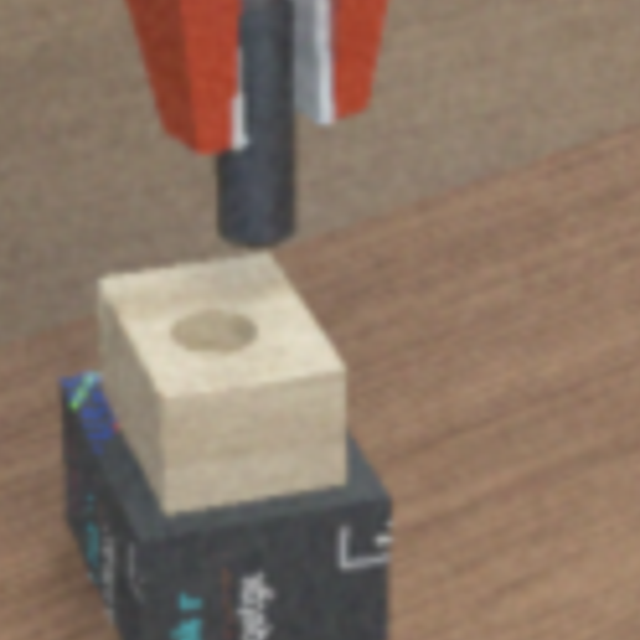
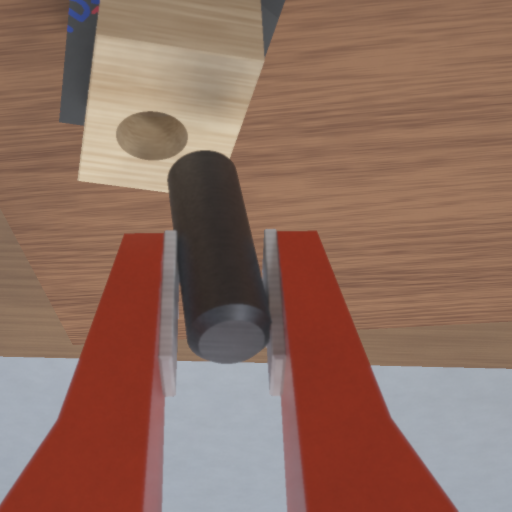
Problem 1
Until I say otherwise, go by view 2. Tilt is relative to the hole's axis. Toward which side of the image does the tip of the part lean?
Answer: Left
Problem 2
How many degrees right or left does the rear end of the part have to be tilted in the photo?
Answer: 6° left.
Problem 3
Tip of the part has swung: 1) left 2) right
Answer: 1
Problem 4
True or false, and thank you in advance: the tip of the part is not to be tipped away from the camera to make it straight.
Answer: True
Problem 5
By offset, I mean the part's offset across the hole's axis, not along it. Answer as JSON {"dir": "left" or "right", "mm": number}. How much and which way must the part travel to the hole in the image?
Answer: {"dir": "left", "mm": 10.1}
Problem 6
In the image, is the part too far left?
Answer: No
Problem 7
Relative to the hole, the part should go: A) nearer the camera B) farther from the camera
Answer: B
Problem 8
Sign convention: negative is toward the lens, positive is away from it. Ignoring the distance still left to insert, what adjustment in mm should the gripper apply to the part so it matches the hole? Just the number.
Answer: 4.1
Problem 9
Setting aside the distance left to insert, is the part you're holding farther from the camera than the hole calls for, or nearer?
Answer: Nearer
